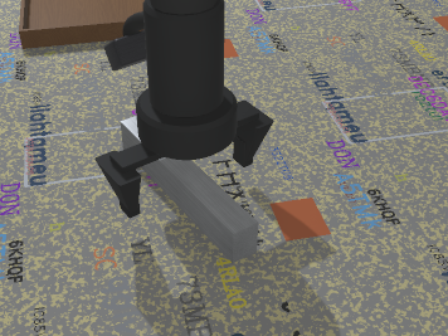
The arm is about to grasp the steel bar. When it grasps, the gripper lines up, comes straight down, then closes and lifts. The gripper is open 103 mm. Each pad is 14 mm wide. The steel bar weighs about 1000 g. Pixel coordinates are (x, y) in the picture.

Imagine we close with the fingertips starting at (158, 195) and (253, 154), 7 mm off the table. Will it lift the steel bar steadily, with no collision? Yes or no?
Yes
